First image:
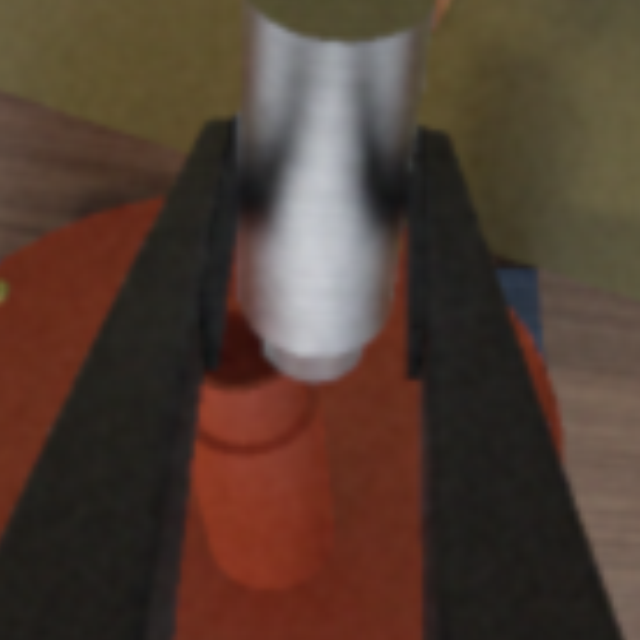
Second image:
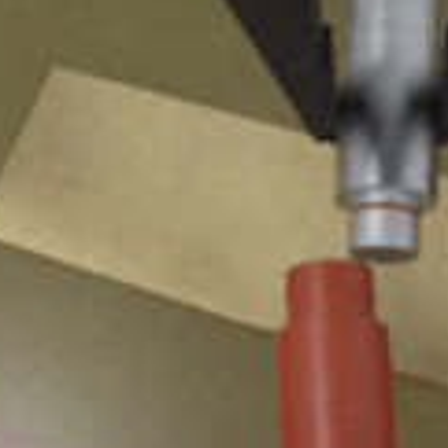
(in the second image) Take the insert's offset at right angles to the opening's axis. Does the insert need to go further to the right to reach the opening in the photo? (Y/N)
N

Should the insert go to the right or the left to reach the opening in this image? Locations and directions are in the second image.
The left

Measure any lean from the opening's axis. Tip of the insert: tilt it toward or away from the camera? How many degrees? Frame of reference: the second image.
Toward, 4°

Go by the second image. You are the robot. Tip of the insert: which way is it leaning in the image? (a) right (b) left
b

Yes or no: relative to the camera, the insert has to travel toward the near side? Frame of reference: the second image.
No

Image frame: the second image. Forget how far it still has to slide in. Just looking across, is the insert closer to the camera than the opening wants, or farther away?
closer
